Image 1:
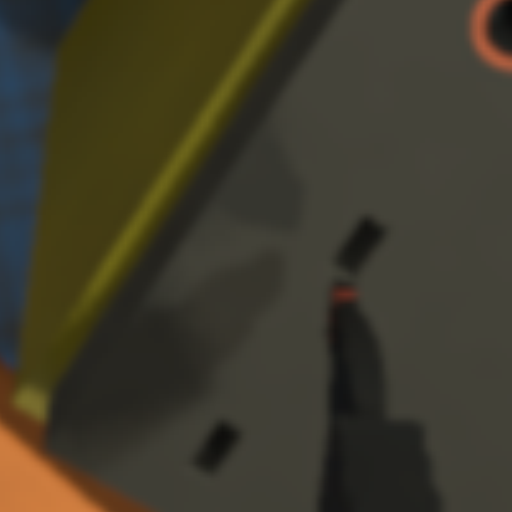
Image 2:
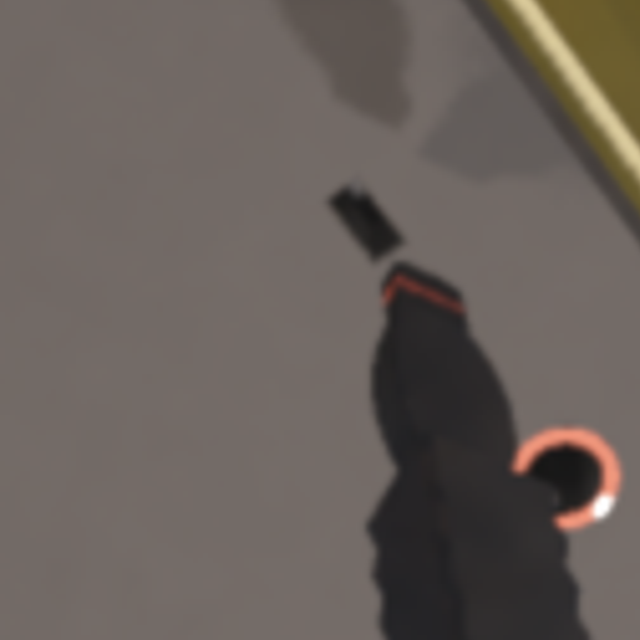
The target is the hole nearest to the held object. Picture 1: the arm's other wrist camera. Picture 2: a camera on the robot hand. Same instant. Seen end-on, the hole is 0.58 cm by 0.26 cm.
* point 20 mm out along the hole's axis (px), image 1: (375, 334)
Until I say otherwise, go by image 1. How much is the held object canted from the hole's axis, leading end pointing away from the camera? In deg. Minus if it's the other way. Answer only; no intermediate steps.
0
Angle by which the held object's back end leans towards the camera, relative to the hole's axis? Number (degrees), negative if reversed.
0
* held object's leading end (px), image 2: (419, 276)
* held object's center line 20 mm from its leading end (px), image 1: (355, 393)
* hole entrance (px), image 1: (359, 247)
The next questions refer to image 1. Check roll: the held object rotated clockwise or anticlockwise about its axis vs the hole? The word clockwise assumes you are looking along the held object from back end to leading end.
anticlockwise
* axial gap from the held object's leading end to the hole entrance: 15.8 mm
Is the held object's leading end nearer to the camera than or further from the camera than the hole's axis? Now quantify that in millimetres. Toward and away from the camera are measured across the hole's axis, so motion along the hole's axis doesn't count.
nearer, 2.2 mm
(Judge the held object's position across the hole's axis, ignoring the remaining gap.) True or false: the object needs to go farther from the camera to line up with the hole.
True
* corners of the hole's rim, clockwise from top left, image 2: (327, 200), (357, 179), (404, 241), (374, 262)
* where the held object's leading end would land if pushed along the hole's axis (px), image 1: (327, 231)
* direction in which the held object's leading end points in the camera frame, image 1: [-0.01, -0.51, 0.86]
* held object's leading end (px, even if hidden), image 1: (337, 298)
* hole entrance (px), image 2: (366, 221)
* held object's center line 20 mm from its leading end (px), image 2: (442, 406)
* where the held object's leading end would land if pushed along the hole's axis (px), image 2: (403, 190)
